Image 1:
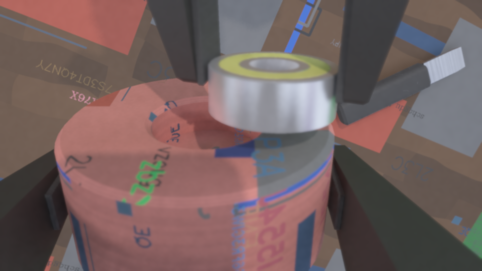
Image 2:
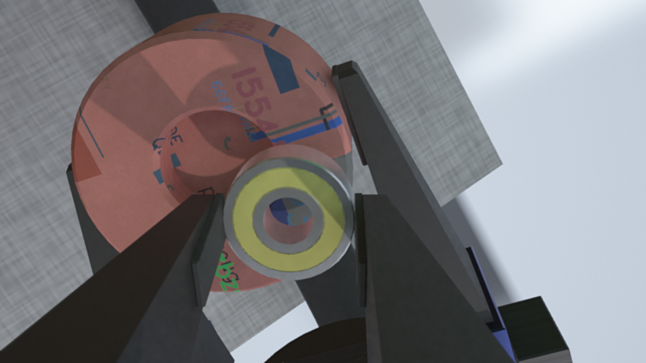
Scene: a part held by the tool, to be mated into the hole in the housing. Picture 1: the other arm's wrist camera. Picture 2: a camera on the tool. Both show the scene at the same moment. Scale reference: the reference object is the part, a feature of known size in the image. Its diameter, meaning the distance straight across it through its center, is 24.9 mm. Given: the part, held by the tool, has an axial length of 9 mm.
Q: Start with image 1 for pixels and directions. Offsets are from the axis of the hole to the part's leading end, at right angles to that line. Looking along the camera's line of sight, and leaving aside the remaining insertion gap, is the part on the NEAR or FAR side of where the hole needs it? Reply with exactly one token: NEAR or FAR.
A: NEAR
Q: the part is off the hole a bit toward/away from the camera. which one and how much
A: toward, 9.6 mm
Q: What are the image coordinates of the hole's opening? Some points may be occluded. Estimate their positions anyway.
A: [207, 119]
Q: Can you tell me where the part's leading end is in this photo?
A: [271, 109]
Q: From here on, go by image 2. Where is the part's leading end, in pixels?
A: [292, 204]
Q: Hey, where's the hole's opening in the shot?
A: [218, 169]
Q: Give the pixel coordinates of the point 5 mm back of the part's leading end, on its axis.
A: [290, 213]
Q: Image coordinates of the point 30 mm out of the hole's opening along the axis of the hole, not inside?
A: [182, 241]
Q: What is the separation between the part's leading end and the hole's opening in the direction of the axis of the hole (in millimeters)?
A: 6.7 mm
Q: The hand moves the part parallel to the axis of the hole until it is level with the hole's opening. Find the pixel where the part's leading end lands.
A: [294, 190]
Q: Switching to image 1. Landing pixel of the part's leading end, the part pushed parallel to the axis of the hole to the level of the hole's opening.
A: [270, 139]
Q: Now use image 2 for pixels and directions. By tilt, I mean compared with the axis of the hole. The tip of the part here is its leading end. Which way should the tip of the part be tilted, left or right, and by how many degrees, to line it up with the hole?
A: Left, 2 degrees
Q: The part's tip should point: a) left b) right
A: a
